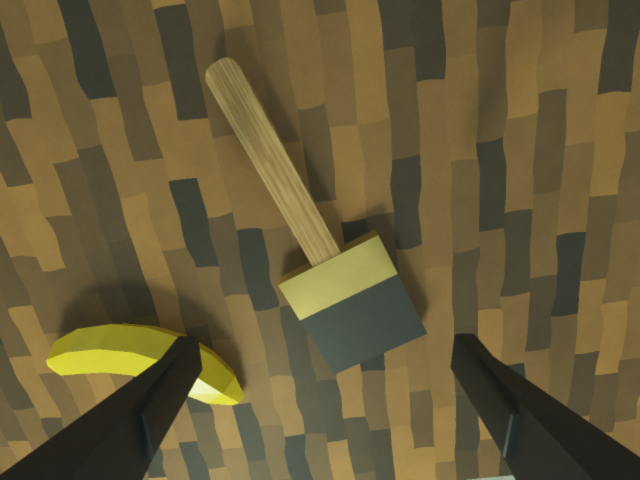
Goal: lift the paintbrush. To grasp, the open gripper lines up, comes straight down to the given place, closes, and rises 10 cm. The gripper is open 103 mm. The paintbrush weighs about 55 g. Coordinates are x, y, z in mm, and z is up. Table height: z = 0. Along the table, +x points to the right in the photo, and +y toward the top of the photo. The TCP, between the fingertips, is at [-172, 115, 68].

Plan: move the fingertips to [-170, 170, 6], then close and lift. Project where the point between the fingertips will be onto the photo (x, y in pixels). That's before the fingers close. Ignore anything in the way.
[328, 197]

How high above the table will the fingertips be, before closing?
6 mm

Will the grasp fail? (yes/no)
no

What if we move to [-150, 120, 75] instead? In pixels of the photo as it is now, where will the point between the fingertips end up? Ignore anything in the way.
[381, 352]

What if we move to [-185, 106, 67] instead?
[294, 369]

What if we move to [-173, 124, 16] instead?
[323, 281]

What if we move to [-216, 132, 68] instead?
[215, 314]

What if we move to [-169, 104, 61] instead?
[332, 364]

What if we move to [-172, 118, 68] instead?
[325, 347]

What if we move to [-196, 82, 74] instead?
[267, 427]

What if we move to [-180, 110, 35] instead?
[308, 320]
